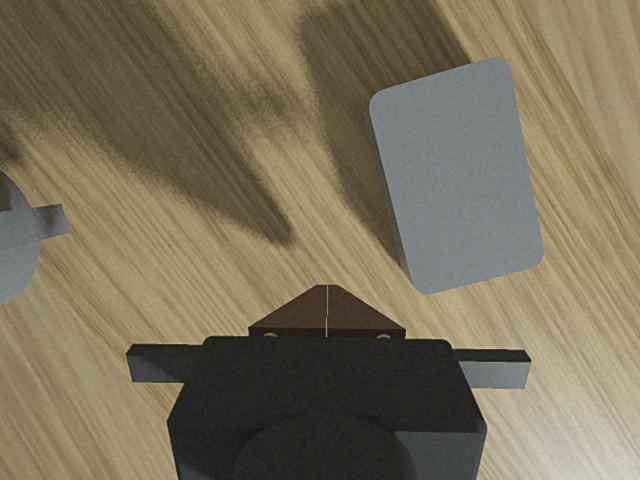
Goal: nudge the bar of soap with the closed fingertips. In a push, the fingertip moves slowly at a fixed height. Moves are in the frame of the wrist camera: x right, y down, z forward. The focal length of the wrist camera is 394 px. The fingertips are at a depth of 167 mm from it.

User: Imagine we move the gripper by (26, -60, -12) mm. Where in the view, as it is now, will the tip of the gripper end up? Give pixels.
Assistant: (392, 142)

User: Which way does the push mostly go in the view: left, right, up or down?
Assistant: up

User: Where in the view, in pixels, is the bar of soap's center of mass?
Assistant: (449, 181)

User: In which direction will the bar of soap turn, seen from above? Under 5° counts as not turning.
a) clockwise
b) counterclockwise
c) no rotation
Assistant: a

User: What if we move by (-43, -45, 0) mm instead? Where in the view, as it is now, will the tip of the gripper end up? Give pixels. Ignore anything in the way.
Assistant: (225, 186)
